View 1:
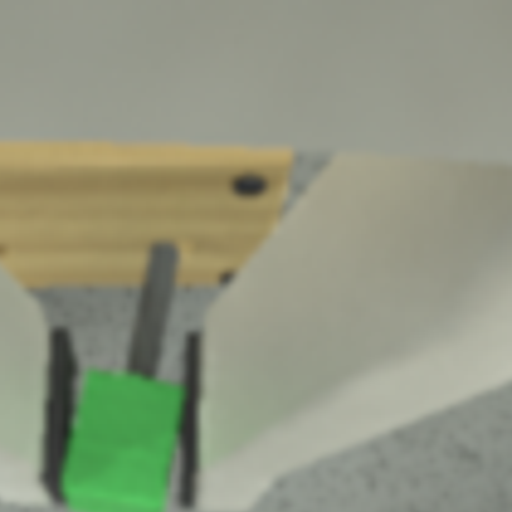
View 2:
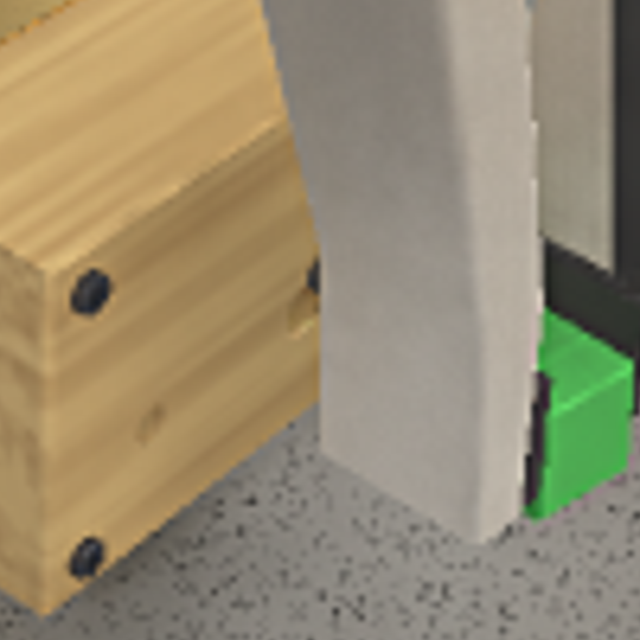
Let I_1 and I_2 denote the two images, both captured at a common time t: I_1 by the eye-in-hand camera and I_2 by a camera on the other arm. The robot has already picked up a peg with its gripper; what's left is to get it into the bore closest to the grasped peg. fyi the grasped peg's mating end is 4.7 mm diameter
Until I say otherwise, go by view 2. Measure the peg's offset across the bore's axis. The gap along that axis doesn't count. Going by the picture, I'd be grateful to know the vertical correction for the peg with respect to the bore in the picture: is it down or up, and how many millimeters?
Down, 4.4 mm

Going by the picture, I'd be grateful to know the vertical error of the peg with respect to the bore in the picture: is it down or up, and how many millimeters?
Up, 4.4 mm

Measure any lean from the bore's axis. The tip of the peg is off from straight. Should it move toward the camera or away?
toward

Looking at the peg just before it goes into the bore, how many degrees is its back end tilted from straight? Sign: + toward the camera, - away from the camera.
+11°

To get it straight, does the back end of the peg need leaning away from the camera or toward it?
Away from the camera

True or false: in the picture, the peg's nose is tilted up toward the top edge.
True

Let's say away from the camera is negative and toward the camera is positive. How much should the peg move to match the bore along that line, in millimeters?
-6.1 mm
